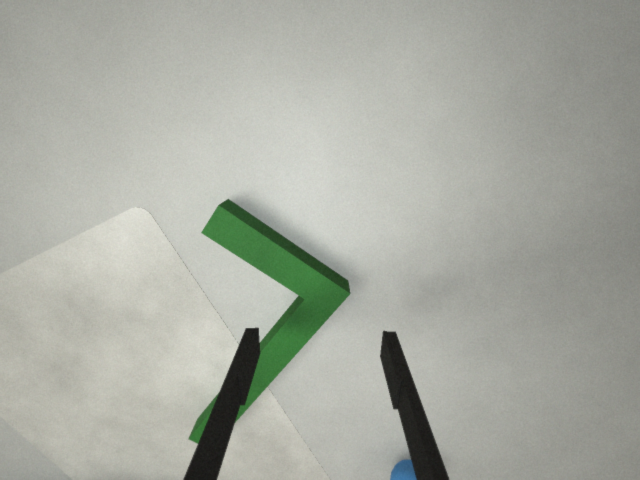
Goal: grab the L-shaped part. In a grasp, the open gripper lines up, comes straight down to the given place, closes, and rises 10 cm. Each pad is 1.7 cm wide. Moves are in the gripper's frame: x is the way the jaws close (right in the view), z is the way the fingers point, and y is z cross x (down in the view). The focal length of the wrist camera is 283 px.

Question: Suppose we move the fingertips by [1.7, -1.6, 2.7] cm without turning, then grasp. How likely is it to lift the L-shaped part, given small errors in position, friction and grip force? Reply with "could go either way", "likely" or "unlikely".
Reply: unlikely
